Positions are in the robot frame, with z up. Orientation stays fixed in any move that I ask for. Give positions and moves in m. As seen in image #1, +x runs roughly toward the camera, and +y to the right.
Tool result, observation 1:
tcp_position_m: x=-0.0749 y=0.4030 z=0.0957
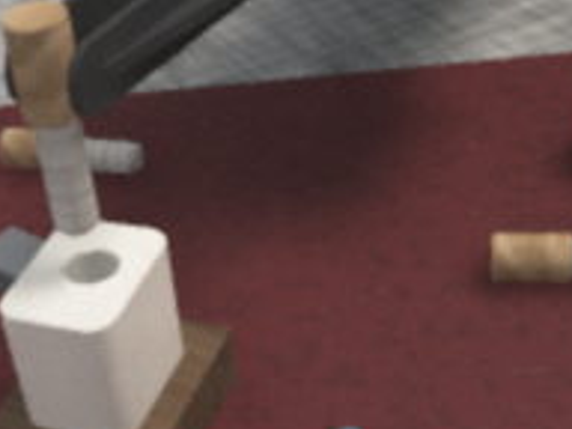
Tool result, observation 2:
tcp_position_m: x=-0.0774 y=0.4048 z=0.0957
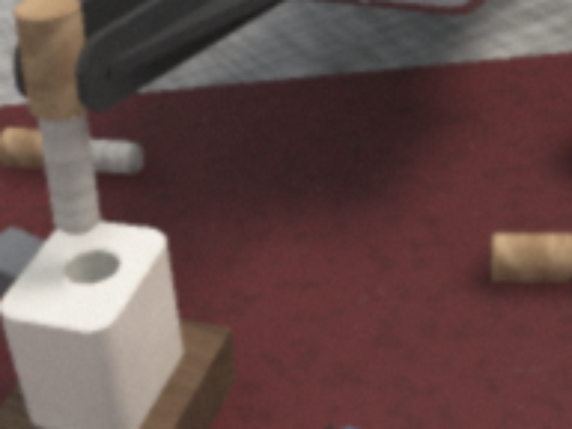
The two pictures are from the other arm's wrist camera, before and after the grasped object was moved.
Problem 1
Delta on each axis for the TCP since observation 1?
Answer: x=-0.0025 y=0.0018 z=0.0000
